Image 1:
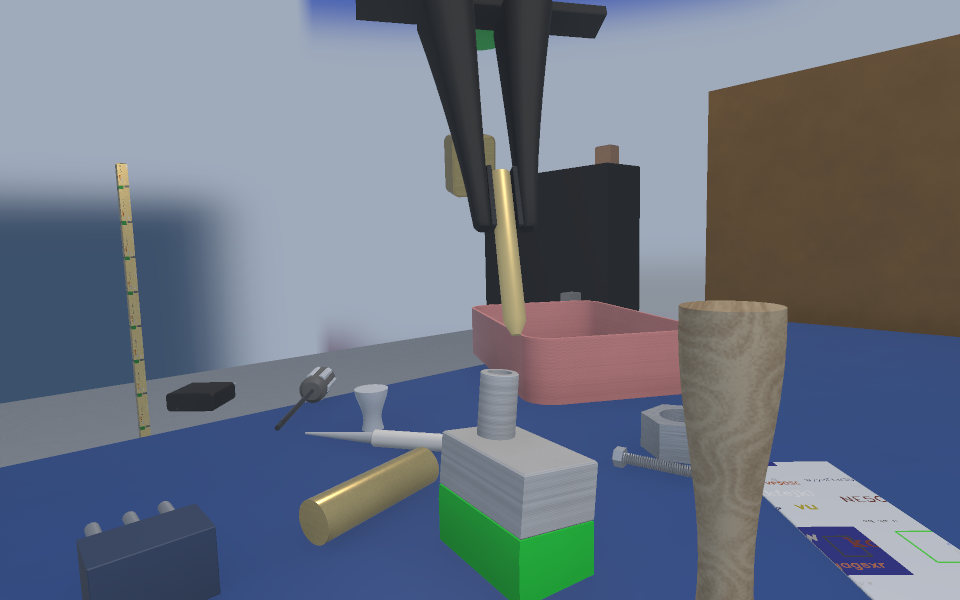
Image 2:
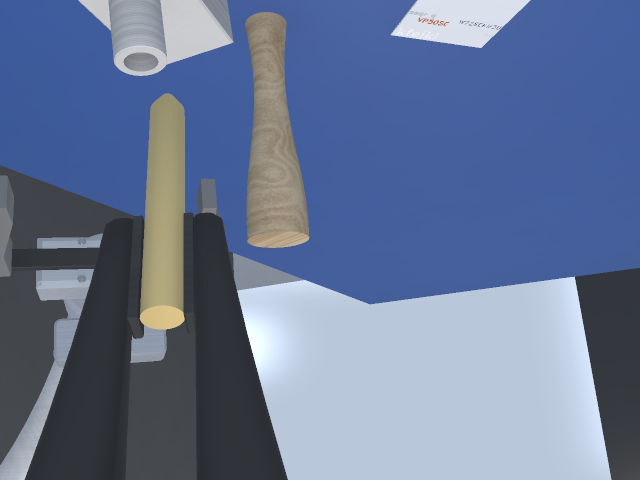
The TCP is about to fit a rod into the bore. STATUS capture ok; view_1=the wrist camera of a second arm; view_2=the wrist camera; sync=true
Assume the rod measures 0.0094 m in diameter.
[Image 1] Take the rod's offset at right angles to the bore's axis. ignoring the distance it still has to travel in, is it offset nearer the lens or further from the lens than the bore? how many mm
further from the lens, 4.8 mm
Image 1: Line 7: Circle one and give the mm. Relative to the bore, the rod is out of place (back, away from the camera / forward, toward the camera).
Back, away from the camera, 4.8 mm
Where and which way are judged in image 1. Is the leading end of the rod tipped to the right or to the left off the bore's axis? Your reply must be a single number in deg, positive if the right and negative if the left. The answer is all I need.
9
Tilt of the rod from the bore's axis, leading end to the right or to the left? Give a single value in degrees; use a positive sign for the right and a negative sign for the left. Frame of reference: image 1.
9
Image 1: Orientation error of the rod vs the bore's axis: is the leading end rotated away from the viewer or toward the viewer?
toward
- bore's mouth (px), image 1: (499, 372)
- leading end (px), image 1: (516, 334)
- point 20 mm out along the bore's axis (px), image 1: (502, 322)
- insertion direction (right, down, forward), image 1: [-0.06, 1.00, 0.05]
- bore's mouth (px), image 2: (141, 62)
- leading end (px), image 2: (167, 98)
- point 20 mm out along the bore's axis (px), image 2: (147, 122)
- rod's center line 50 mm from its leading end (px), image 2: (164, 232)
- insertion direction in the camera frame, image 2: [-0.17, -0.94, 0.28]
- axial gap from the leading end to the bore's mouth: 14.8 mm
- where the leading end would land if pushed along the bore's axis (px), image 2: (162, 54)
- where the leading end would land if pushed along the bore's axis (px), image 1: (514, 371)
